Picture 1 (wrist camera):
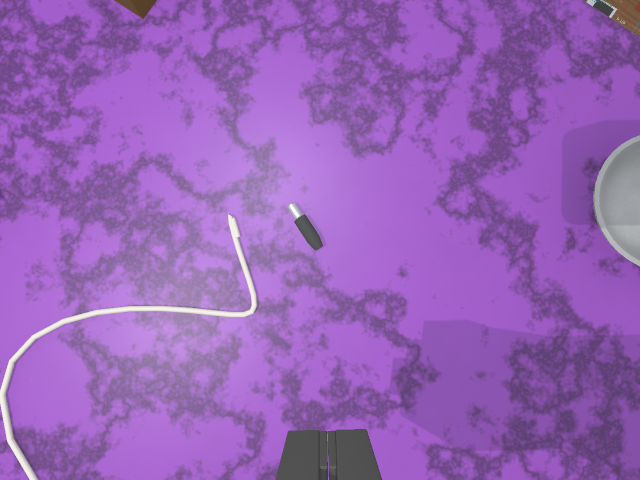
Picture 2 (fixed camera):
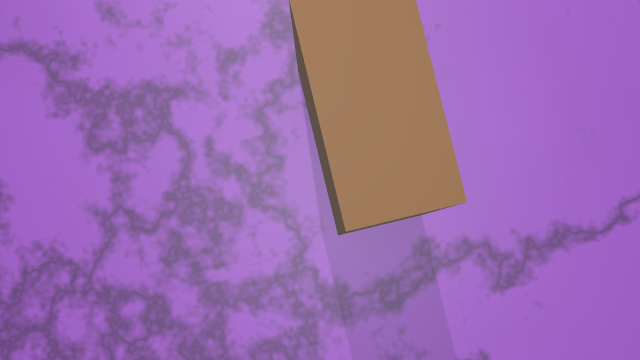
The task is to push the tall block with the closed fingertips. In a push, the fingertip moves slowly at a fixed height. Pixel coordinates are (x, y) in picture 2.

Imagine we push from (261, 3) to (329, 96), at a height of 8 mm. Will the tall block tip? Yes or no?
No
